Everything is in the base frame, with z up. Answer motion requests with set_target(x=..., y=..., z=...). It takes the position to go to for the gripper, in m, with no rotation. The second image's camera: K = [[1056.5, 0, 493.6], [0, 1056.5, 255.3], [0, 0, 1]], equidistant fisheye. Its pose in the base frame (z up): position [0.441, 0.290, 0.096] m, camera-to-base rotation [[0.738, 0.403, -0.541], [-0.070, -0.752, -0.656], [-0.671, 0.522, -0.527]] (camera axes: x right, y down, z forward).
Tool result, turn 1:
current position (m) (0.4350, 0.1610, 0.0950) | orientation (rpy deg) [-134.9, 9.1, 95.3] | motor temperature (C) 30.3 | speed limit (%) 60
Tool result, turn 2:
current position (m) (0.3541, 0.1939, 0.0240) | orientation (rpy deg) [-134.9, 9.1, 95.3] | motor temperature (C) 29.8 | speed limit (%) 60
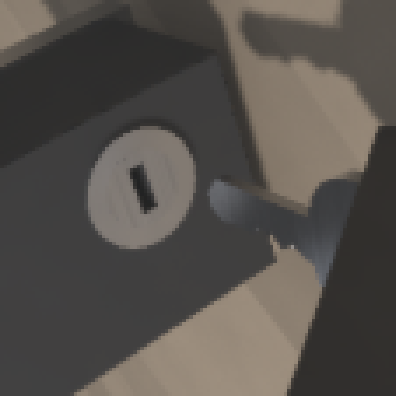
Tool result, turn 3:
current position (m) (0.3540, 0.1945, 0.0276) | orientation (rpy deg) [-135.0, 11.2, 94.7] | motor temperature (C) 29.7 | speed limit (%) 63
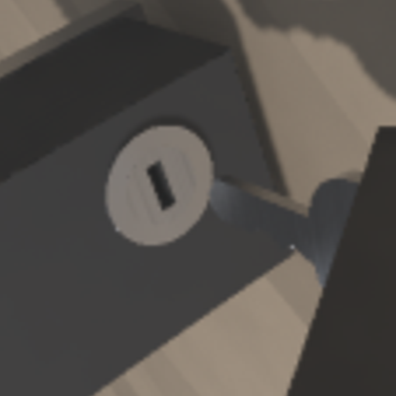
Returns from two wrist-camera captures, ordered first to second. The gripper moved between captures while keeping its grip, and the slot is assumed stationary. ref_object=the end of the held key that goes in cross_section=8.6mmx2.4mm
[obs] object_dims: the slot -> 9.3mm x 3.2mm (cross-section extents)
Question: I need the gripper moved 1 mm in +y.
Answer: set_target(x=0.3540, y=0.1955, z=0.0276)

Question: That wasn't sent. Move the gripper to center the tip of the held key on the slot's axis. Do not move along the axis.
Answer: set_target(x=0.3542, y=0.1929, z=0.0298)
